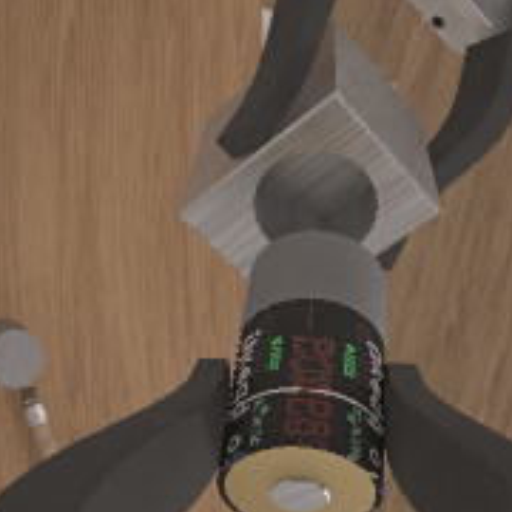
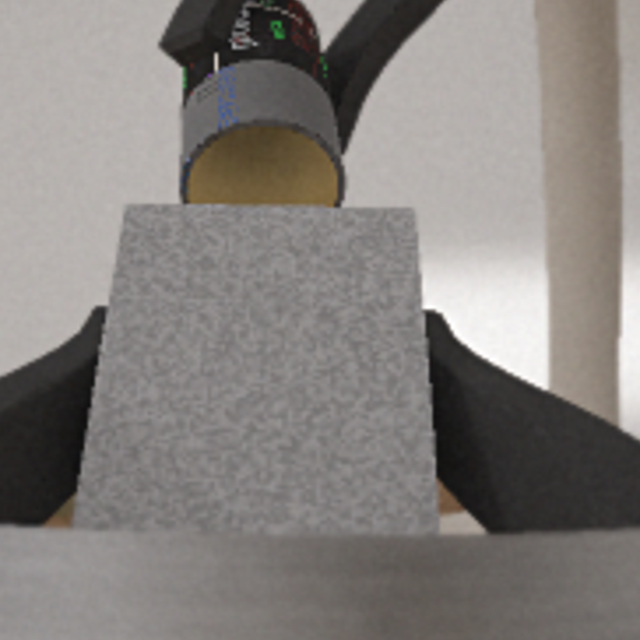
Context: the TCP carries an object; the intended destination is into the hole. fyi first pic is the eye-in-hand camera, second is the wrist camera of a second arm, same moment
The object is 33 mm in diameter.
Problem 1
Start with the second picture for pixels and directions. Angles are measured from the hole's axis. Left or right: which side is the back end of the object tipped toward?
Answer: Left
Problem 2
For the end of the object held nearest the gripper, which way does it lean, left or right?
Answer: left
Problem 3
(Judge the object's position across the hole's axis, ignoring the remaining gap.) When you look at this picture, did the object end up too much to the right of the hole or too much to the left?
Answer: left
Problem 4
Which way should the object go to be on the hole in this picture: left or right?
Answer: right
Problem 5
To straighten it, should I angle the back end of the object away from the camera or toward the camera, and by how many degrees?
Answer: Toward the camera, 8 degrees
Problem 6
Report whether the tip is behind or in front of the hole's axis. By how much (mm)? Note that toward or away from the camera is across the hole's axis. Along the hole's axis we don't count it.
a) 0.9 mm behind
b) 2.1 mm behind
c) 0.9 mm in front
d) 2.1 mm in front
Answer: b
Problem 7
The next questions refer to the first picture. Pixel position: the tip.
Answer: [317, 282]
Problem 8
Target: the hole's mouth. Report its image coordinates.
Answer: [315, 206]
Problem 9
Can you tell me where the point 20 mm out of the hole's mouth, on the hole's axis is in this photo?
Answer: [314, 244]
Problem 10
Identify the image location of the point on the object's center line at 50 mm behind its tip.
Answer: [303, 447]
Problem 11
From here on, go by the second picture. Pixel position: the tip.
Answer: [262, 190]
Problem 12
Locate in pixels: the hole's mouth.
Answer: [275, 305]
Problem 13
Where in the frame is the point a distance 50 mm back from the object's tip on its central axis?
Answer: [253, 66]
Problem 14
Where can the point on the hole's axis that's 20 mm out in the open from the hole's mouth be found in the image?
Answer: [278, 224]
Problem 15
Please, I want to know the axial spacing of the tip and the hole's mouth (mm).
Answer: 31.4 mm
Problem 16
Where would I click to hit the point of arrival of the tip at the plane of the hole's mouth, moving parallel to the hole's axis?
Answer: [256, 312]
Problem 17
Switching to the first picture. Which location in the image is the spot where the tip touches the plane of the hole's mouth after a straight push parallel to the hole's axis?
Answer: [318, 218]
